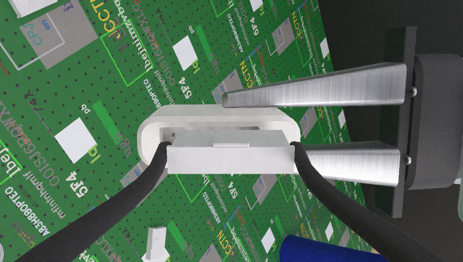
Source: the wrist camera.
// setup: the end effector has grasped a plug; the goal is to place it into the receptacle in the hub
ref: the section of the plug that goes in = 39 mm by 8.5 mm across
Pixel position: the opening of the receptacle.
(209, 137)
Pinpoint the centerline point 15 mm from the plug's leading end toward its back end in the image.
(230, 152)
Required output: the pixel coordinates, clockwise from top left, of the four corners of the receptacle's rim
(159, 127), (259, 126), (259, 148), (159, 149)
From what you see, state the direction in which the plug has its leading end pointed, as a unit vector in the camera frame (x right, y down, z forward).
[0.00, -0.25, 0.97]
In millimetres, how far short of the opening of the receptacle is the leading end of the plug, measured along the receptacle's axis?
Hard to tell when looking along the axis: about 0 to 10 mm. A side view would settle it.
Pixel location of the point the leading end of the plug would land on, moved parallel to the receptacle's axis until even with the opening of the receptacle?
(230, 137)
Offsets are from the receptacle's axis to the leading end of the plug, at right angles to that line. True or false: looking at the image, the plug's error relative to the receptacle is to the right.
True
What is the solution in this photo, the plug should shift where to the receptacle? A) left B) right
A
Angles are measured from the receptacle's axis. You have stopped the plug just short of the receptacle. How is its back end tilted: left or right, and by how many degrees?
Left, 3°
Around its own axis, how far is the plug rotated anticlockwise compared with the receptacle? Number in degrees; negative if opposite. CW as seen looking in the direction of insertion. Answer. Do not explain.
0
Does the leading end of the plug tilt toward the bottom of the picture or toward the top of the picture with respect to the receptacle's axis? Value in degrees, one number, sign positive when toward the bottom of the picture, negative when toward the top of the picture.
-4
